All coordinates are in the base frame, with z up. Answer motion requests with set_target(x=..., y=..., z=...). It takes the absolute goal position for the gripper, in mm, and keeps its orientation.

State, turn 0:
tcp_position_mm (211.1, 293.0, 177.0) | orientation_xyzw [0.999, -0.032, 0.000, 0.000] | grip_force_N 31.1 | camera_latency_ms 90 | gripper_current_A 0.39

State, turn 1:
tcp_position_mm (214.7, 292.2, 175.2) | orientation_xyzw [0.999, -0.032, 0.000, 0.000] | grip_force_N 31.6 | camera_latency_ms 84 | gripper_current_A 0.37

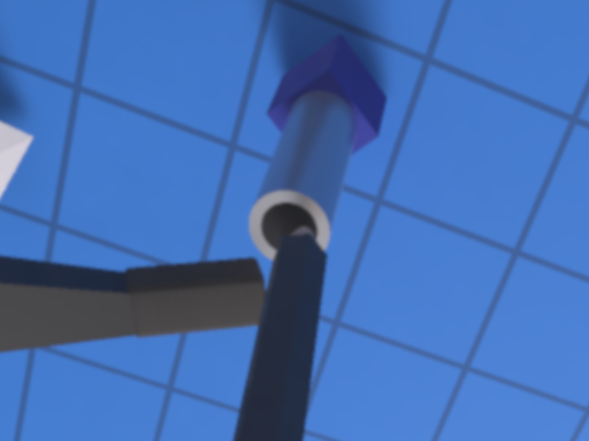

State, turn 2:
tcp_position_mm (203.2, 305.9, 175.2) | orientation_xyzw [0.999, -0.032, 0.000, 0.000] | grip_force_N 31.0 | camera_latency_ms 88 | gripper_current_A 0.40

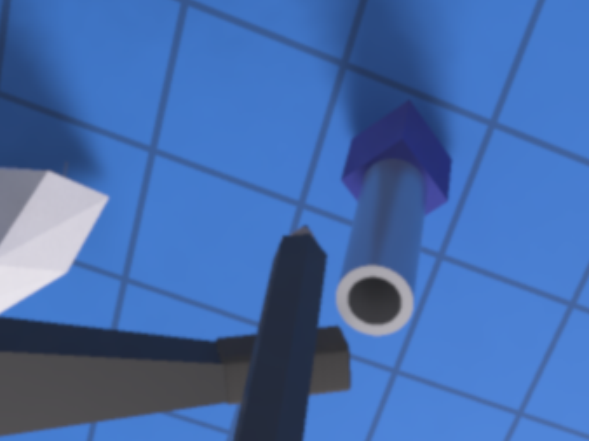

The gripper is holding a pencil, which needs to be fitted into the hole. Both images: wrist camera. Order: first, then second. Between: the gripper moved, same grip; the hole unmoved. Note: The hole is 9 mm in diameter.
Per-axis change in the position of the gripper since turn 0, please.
(-7.9, 12.9, -1.8)
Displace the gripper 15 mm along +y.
set_target(x=203.2, y=320.9, z=175.2)
